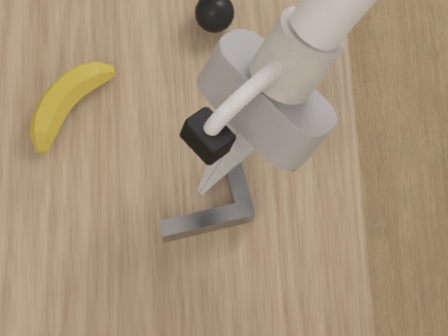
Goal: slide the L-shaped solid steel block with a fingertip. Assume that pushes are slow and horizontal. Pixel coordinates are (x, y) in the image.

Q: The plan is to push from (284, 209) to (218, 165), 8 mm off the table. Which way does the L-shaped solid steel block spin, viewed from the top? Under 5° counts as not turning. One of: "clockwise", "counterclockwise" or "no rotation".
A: counterclockwise
